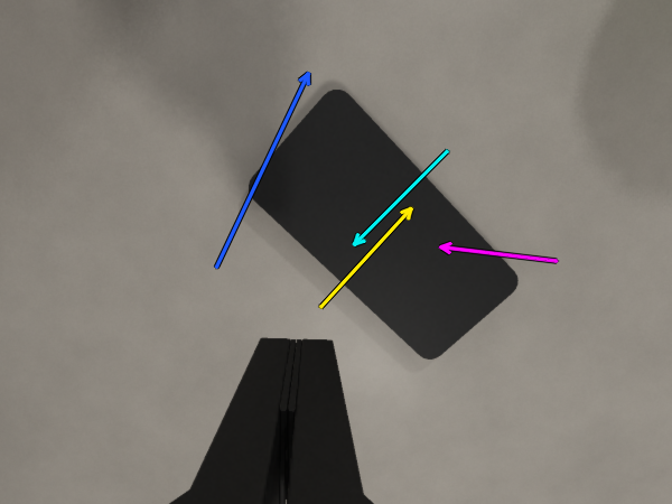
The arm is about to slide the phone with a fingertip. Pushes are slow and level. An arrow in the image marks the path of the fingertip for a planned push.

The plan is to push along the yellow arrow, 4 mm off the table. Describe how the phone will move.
It slides along with almost no turn.
